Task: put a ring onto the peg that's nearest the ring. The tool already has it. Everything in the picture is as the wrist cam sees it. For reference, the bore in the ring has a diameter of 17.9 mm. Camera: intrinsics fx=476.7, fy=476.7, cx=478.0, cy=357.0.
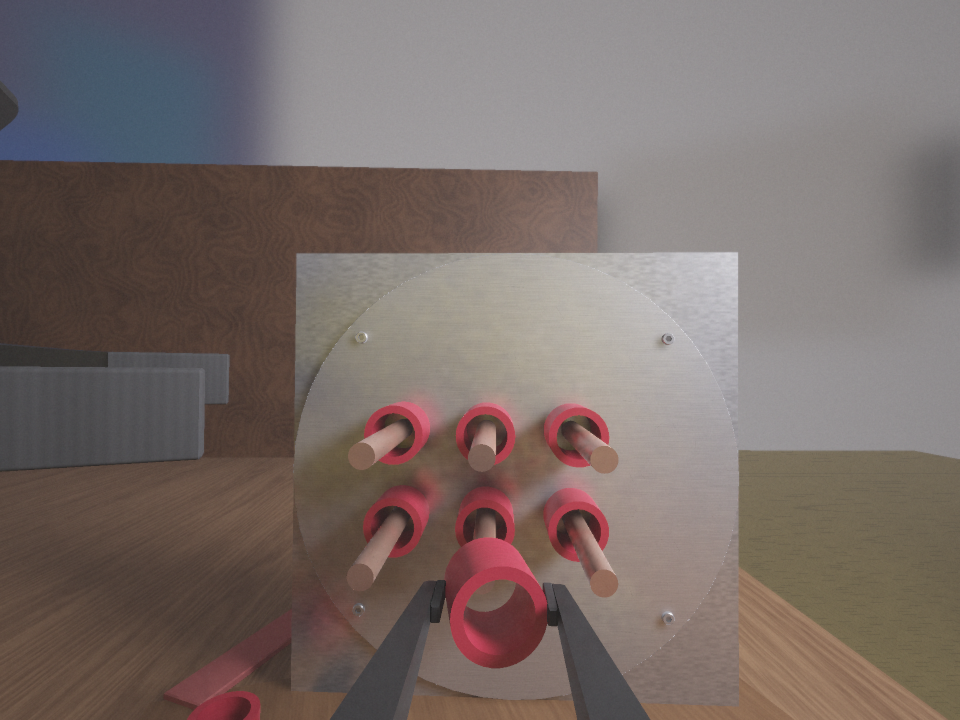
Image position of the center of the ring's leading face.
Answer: (486, 579)

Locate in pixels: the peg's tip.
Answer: (480, 580)

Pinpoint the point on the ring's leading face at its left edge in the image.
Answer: (443, 579)

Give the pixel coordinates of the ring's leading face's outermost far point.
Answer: (483, 623)

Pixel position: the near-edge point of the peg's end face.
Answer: (481, 566)

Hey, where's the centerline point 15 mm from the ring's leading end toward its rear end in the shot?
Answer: (495, 604)

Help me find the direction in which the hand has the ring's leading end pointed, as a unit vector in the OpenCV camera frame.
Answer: [-0.14, 0.04, 0.99]

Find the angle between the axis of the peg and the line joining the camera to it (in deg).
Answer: 24°

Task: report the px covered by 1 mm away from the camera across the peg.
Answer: 3.3

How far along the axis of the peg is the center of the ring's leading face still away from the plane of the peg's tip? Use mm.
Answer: 10.5 mm

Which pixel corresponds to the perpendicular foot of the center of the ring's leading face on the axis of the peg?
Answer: (479, 596)

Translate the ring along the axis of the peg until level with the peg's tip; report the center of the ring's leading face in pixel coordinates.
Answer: (486, 564)

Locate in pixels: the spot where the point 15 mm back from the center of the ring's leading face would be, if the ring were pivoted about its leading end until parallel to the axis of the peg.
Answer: (484, 606)

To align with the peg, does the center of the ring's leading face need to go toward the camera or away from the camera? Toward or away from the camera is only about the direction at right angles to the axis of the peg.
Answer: away

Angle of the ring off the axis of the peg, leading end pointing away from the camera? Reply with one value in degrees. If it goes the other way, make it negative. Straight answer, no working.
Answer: +2
